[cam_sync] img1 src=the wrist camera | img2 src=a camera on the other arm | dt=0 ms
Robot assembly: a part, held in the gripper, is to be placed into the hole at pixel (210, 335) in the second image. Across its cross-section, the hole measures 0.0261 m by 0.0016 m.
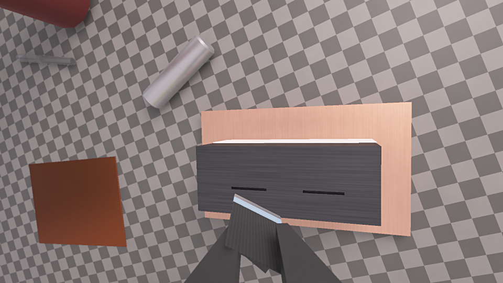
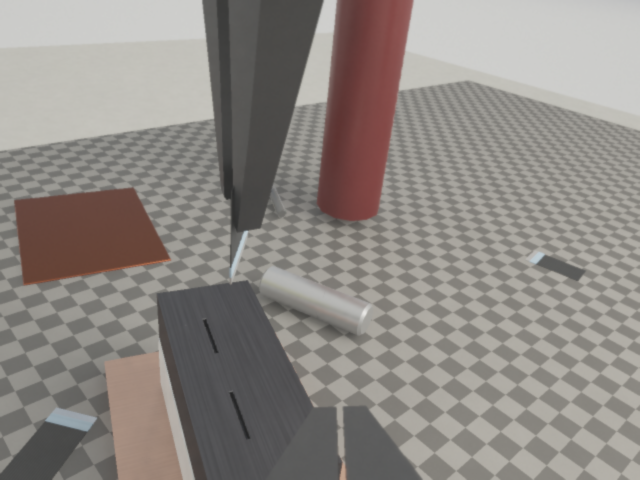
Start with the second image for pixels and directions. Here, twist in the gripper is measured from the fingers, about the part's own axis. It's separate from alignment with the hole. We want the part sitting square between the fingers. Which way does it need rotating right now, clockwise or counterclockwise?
It needs rotating counterclockwise, by 30°.

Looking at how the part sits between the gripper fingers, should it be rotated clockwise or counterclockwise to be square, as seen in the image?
Counterclockwise

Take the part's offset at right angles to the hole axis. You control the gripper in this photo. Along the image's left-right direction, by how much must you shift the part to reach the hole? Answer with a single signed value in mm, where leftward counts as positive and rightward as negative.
+11.9 mm

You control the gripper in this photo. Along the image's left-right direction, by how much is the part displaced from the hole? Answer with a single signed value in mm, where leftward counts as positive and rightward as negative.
-11.9 mm

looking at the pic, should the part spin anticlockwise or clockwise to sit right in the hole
anticlockwise

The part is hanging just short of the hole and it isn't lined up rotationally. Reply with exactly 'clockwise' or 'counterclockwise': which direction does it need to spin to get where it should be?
counterclockwise

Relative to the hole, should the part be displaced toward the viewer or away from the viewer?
Away from the viewer

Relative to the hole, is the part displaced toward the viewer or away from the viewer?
Toward the viewer

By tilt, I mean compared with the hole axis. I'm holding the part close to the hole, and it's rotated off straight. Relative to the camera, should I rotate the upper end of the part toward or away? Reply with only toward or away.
away

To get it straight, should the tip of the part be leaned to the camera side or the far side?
Lean it 18° to the camera side.
